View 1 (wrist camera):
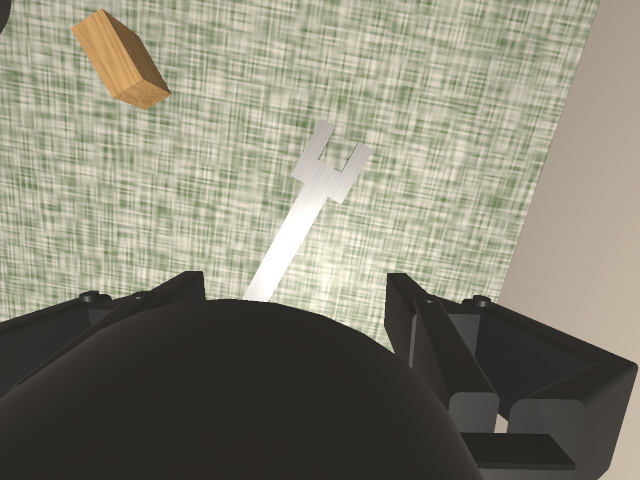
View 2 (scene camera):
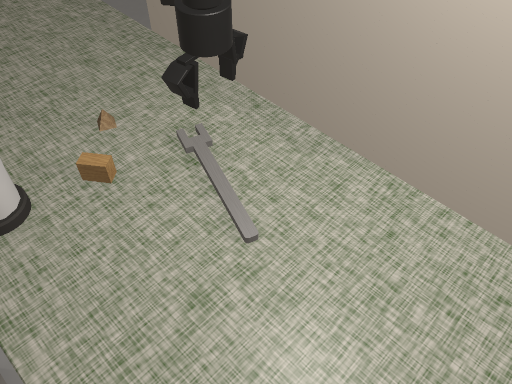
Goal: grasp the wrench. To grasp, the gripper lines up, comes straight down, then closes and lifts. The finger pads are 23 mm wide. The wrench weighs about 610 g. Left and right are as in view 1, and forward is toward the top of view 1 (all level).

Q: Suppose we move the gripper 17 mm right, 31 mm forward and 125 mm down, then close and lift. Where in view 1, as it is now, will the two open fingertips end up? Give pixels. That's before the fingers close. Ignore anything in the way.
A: (286, 197) and (376, 198)

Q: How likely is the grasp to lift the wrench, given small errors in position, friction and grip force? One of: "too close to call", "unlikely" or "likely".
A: too close to call

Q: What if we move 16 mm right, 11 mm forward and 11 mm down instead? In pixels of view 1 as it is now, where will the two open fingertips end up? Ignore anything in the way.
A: (251, 264) and (418, 266)

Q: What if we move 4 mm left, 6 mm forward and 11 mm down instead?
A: (205, 275) and (371, 276)

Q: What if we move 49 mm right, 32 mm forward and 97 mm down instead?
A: (326, 200) and (428, 200)

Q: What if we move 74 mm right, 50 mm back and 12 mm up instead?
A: (387, 426) and (571, 430)

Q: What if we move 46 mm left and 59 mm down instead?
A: (171, 257) and (289, 258)

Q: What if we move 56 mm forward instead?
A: (191, 154) and (393, 155)

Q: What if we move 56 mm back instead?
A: (217, 414) and (378, 417)
